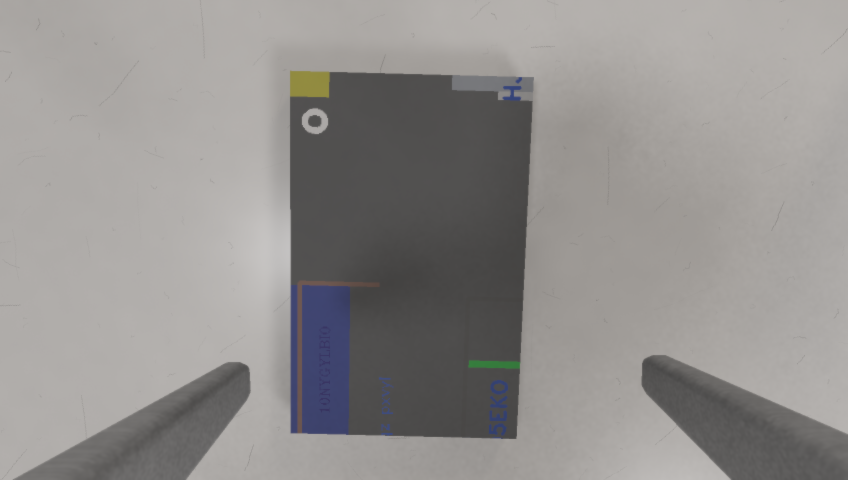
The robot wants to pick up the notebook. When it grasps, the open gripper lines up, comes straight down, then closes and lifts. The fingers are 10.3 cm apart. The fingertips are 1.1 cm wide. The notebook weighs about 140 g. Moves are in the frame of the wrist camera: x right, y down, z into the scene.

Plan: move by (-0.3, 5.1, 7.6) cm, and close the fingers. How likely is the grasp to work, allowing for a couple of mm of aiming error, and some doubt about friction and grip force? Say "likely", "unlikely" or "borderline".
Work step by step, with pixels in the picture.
Open fingertips: (311, 442) and (548, 438)
Their height above the table: 0.6 cm
Way in: clear.
The fingers overlap it by 0.7 cm from their tips.
They only catch its edge, so the first finger pushes it aside.
Answer: unlikely

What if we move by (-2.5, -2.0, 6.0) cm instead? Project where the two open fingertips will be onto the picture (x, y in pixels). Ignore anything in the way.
(246, 281) and (504, 277)

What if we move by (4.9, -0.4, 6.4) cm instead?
(431, 320) and (685, 315)

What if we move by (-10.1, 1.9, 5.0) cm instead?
(33, 388) and (306, 383)

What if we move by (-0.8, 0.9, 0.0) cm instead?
(220, 414) and (612, 408)

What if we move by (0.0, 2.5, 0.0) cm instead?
(250, 474) and (641, 468)

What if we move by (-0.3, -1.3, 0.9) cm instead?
(251, 323) and (614, 317)

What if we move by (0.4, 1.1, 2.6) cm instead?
(295, 389) and (615, 383)
